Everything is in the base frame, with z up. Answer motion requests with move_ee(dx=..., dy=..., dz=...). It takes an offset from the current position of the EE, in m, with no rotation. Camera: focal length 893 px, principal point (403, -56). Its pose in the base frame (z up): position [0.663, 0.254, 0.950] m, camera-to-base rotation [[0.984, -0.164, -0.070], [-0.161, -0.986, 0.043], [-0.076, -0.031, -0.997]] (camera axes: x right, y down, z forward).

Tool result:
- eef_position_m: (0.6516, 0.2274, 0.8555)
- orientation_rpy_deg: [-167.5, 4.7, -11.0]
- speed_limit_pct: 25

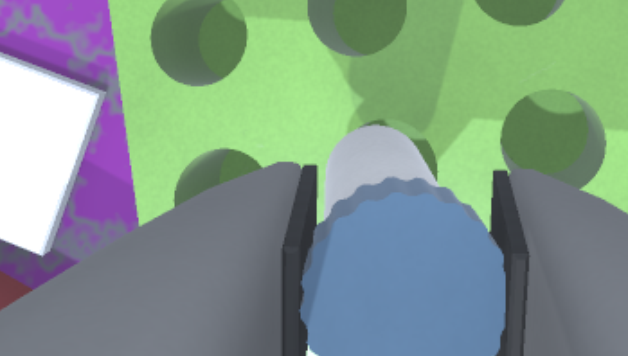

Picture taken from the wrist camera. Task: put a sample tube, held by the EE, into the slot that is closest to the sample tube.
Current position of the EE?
(0.6516, 0.2274, 0.8555)
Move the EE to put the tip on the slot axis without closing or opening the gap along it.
move_ee(dx=0.0007, dy=-0.0007, dz=0.0001)
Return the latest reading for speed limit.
25%
